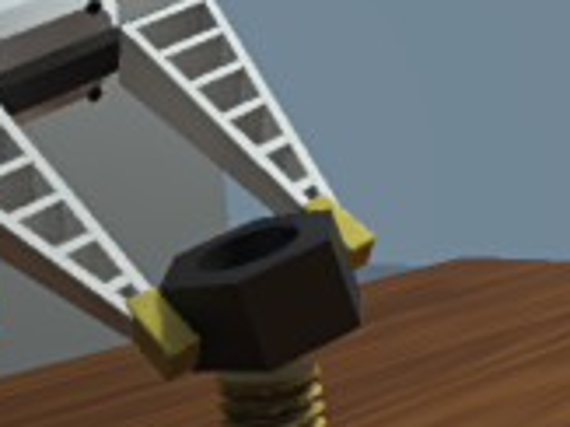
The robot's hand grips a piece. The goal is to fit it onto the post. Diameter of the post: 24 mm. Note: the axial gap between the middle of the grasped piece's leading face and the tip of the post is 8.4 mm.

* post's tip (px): [266, 370]
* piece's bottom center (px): [277, 329]
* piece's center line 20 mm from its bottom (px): [247, 249]
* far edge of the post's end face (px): [265, 359]
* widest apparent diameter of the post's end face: 98 px
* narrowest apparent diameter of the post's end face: 24 px
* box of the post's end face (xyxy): [218, 358, 315, 383]
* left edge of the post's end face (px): [218, 374]
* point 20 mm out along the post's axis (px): [256, 282]
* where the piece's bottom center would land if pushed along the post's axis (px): [281, 366]
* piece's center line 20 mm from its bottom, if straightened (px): [267, 241]

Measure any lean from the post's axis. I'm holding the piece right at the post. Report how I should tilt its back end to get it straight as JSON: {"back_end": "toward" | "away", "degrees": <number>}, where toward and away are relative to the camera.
{"back_end": "away", "degrees": 10}

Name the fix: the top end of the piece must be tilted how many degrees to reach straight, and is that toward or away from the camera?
10 degrees away from the camera

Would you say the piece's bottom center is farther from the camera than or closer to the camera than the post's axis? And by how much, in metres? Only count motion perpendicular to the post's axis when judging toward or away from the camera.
Unclear from this view: probably between 0.003 m closer and 0.011 m farther. A closer look or another angle would help.

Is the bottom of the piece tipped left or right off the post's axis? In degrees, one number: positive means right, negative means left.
13

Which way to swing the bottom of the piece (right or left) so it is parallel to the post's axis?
left
